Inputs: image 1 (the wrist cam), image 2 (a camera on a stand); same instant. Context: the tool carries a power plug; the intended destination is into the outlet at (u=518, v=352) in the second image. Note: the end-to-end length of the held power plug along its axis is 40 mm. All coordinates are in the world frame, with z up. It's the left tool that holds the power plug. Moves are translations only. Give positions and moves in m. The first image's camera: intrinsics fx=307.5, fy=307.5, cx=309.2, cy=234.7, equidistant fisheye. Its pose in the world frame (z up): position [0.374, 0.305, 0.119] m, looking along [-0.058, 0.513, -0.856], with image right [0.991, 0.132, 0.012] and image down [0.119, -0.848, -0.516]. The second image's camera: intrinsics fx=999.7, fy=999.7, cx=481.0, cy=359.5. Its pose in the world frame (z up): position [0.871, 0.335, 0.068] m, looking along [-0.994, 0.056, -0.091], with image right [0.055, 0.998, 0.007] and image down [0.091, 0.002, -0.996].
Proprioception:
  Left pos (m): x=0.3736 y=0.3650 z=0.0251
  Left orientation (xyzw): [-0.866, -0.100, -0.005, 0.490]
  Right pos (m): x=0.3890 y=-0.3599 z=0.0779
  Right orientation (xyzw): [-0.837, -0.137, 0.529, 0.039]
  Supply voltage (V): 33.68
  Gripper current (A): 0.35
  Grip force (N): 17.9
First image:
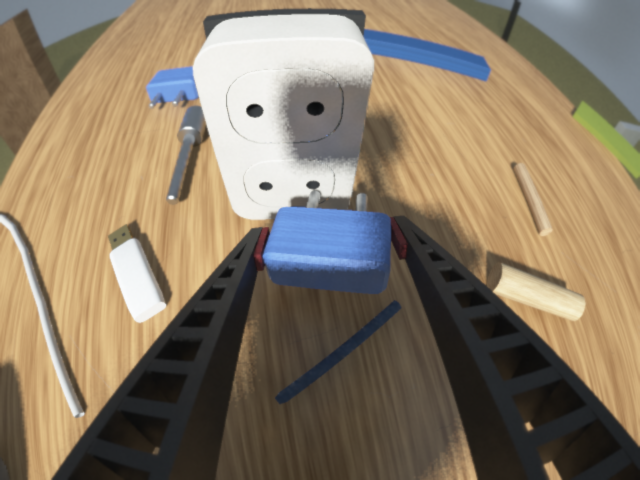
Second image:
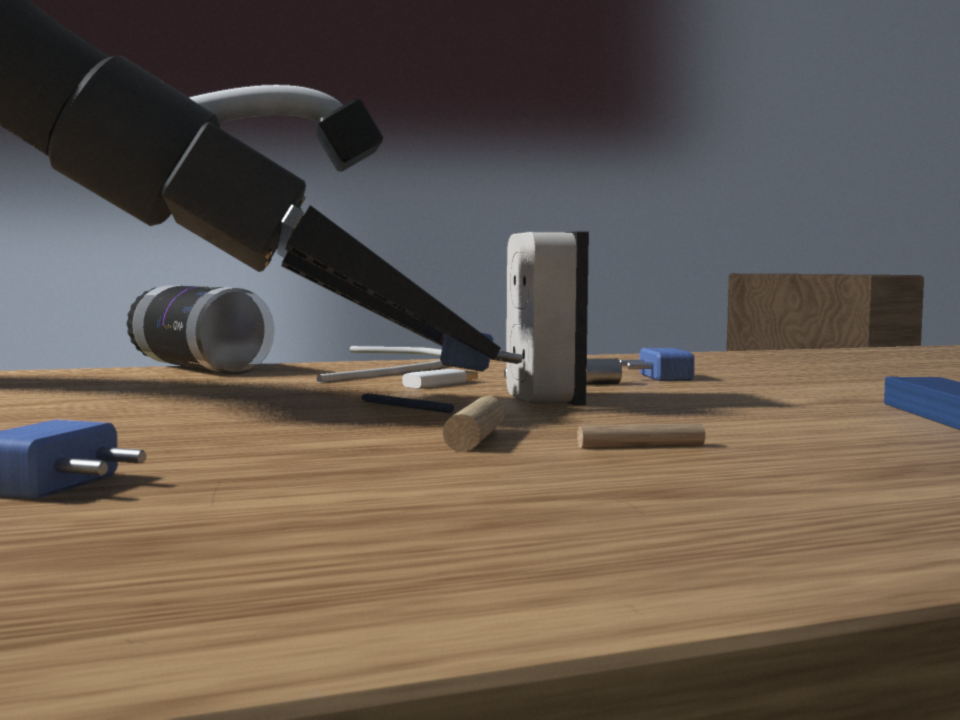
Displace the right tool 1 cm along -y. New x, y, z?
x=0.3890 y=-0.3699 z=0.0779
